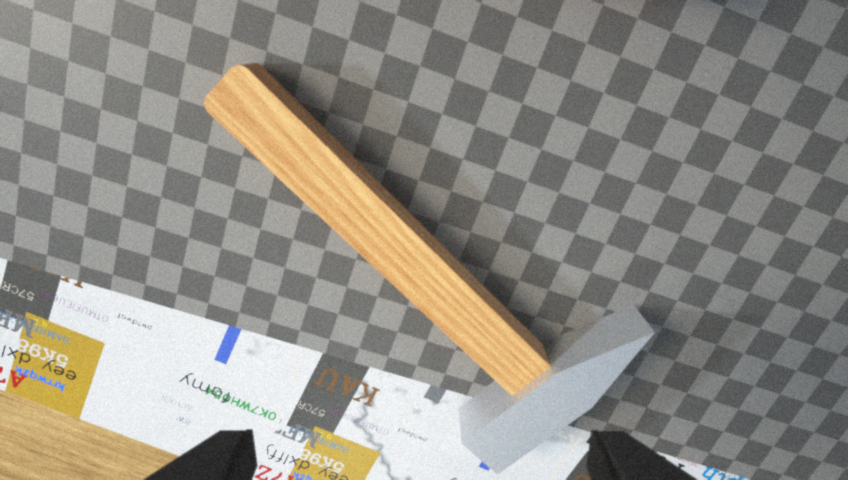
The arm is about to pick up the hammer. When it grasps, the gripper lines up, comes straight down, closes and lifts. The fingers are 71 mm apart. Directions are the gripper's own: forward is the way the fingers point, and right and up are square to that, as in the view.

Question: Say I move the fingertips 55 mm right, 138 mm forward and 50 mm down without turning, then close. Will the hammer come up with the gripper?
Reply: No.

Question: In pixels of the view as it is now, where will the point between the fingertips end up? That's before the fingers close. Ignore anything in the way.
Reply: (537, 326)

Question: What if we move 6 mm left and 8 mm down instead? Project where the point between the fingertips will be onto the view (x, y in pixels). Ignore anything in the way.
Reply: (393, 477)

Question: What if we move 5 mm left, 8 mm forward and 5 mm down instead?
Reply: (400, 439)

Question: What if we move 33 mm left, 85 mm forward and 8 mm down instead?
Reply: (333, 300)
